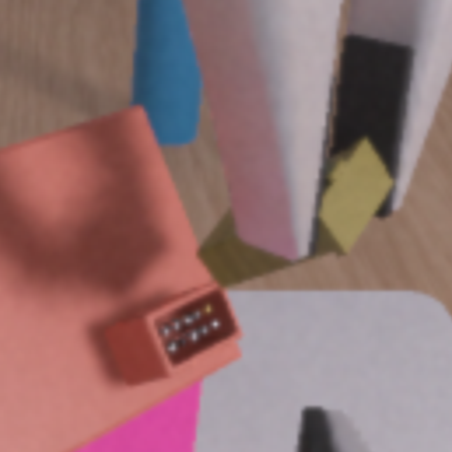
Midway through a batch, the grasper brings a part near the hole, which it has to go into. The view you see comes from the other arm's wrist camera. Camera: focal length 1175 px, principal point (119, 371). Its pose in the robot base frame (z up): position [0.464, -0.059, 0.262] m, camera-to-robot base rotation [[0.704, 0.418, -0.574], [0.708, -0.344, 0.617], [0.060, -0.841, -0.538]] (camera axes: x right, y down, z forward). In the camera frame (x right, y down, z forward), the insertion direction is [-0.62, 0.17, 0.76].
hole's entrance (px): (197, 326)
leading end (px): (231, 241)
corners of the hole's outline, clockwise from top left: (152, 320), (220, 286), (239, 332), (172, 369)
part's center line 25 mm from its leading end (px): (339, 201)
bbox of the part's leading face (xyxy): [193, 193, 266, 291]
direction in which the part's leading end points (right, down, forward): [-0.62, 0.17, 0.77]
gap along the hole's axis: 6.0 mm
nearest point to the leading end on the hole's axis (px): (220, 319)
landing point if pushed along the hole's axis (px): (207, 249)
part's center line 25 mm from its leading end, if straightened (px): (339, 201)
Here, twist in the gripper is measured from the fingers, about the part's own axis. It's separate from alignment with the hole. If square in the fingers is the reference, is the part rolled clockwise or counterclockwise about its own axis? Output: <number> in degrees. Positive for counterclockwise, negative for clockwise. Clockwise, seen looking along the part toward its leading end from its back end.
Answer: 21
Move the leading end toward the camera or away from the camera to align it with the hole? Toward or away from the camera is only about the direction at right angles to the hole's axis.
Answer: toward
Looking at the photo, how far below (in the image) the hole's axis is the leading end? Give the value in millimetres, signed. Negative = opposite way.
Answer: -12.3
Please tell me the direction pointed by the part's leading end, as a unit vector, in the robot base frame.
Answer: [-0.80, -0.02, -0.59]
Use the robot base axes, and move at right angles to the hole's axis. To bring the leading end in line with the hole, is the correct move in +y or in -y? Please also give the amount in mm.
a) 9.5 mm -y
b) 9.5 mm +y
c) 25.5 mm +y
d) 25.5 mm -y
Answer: a
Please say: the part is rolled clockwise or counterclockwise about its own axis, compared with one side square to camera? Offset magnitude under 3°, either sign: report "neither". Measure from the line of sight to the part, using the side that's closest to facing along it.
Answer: counterclockwise
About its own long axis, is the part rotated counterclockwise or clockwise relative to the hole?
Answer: counterclockwise
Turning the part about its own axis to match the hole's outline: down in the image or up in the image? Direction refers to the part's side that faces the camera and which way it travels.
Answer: up
